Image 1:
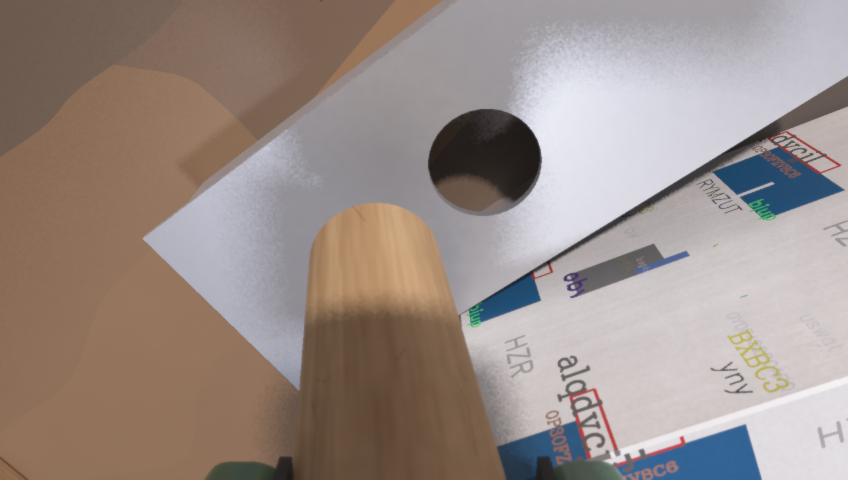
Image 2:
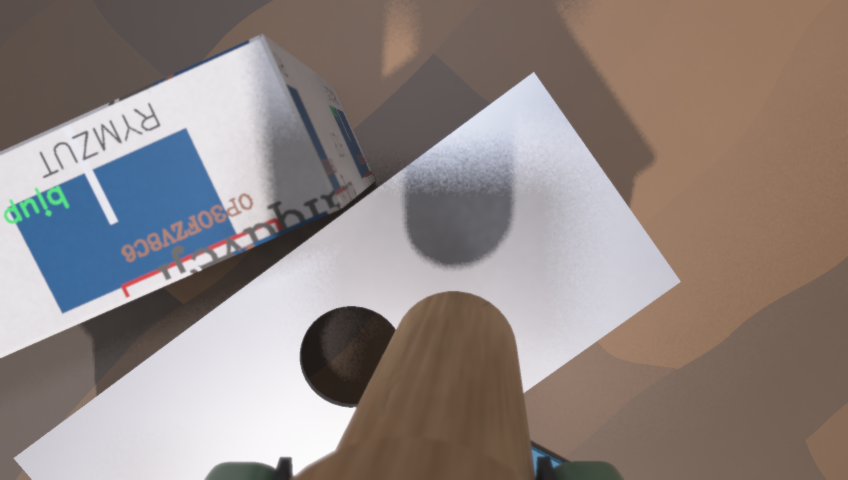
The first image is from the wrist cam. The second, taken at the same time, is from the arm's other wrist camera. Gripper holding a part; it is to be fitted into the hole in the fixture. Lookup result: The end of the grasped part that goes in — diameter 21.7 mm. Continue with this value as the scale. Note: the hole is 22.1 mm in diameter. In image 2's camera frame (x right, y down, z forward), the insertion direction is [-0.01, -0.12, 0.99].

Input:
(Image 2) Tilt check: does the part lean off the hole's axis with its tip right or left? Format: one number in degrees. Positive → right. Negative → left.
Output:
6
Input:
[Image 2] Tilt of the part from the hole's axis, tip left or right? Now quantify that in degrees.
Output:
right, 6°
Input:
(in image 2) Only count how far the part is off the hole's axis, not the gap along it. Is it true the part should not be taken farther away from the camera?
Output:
No
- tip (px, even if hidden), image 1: [374, 256]
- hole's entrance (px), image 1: [484, 164]
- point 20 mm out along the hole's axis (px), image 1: [495, 206]
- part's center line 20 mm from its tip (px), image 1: [381, 322]
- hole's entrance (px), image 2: [352, 357]
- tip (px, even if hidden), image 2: [455, 348]
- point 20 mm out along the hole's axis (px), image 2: [341, 391]
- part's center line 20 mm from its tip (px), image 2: [448, 388]
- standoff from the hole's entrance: 22.0 mm
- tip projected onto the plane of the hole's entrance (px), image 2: [449, 317]
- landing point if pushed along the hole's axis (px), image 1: [380, 204]
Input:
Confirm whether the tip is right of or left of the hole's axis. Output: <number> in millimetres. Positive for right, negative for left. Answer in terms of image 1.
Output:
-20.8
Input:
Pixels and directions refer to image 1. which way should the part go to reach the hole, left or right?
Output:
right
